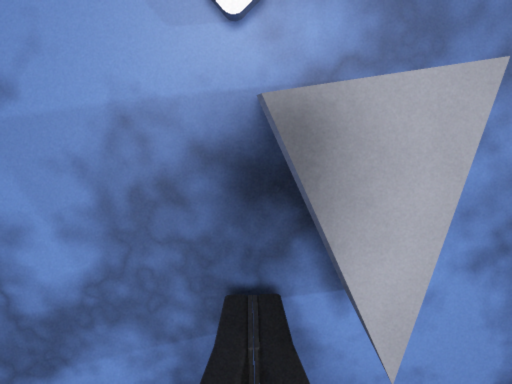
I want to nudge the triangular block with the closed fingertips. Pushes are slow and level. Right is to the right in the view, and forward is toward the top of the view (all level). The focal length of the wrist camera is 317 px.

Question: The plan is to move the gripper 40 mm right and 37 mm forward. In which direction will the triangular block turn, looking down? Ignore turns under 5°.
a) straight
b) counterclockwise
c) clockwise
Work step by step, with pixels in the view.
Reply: The push goes from (253, 315) to (372, 217).
In the view, it goes mostly right.
The center of mass is at (355, 176). Projected to the push's height, it's at (341, 166).
The push's line passes below the center of mass.
Pushing right, below the center of mass, turns it counterclockwise.
Answer: b
